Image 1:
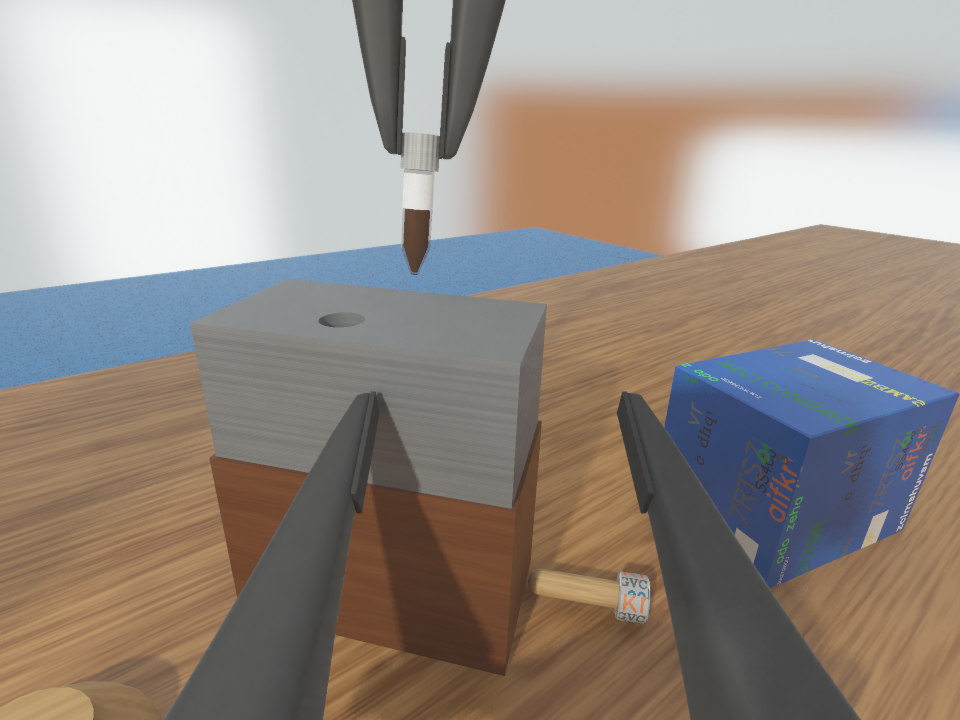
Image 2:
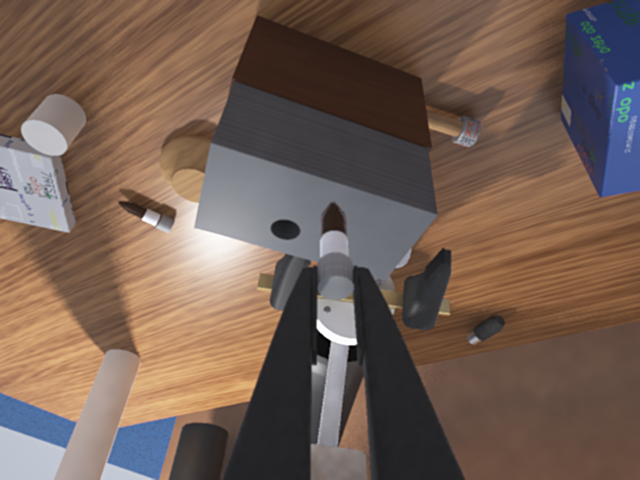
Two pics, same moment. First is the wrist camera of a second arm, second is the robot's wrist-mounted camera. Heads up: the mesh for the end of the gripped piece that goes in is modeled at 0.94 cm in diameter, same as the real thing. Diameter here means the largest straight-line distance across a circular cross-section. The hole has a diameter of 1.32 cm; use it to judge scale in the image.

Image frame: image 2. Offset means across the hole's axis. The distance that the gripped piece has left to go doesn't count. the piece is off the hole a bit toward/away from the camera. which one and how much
toward, 26 mm

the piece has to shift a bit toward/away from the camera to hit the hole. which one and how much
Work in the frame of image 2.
away, 26 mm

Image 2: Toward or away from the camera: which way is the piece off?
Toward the camera

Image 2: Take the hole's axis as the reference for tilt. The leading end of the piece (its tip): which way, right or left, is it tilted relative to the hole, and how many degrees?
Left, 3°

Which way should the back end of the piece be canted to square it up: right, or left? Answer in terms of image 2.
It should be canted left.

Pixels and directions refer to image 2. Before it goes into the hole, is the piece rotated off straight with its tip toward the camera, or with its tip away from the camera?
It's rotated with its tip away from the camera.

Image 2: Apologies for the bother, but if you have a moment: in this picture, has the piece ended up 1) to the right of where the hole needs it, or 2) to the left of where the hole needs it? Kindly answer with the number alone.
1

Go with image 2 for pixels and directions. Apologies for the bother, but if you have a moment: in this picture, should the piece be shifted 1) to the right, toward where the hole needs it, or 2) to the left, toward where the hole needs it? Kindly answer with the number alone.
2

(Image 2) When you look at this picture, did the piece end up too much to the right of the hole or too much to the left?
right
